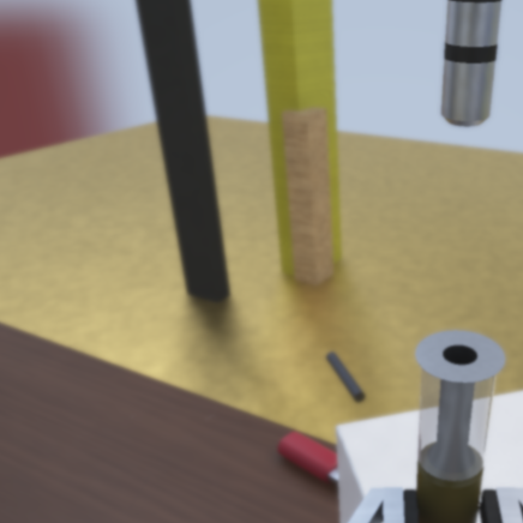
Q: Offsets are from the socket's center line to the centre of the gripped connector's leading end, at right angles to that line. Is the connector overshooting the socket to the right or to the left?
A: left
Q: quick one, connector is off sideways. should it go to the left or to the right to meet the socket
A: to the right
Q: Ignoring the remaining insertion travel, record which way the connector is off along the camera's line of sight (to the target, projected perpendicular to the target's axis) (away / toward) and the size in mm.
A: Toward, 9.7 mm
